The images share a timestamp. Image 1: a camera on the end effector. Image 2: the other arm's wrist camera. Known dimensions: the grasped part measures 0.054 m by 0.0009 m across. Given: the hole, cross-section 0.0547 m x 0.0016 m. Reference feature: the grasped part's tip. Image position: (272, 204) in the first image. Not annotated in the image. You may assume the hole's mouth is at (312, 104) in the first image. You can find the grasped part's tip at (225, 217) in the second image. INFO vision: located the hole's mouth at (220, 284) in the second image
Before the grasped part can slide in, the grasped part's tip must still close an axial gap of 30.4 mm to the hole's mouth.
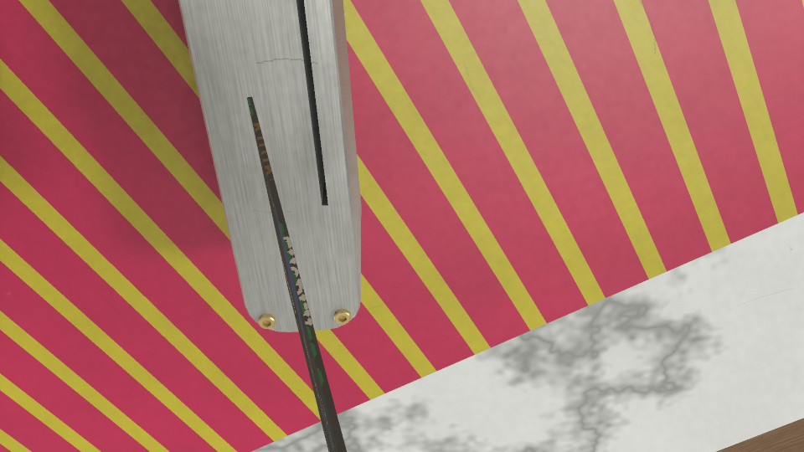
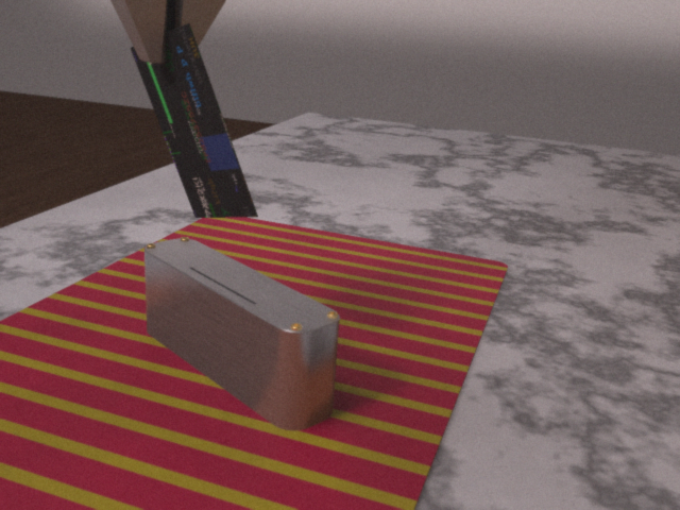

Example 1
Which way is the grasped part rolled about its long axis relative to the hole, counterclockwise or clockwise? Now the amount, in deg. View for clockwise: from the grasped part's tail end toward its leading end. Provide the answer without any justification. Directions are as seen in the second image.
0°

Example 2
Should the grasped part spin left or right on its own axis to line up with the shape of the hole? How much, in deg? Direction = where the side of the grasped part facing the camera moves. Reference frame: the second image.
0°

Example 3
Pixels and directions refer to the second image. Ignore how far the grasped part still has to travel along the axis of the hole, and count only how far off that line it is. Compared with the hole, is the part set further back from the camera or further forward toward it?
Further back

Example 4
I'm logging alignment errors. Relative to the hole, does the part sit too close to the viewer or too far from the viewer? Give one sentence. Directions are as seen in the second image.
It sits too far from the viewer.

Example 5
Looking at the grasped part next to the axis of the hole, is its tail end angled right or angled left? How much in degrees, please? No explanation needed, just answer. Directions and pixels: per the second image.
left, 20°

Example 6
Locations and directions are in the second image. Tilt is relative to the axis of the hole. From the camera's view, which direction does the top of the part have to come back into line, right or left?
Right

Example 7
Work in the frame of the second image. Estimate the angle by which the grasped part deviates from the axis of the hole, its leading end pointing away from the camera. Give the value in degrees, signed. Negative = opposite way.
-5

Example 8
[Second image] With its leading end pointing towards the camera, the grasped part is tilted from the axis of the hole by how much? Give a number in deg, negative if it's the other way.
5

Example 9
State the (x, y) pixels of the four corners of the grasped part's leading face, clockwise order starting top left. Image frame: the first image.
(247, 103), (253, 102), (290, 280), (286, 281)

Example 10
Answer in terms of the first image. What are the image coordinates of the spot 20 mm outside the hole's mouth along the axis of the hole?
(306, 144)

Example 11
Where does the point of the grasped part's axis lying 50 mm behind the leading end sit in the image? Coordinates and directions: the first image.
(330, 433)

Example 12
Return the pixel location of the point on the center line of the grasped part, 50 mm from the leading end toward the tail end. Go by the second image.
(187, 115)

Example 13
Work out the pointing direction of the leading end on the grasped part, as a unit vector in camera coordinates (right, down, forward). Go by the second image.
[0.30, 0.90, 0.31]

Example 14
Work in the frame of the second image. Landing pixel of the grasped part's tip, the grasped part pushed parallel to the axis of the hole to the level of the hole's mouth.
(224, 276)

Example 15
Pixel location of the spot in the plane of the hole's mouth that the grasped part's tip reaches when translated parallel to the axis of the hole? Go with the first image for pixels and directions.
(286, 135)

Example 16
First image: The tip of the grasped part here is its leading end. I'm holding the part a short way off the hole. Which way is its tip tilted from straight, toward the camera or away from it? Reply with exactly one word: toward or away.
toward
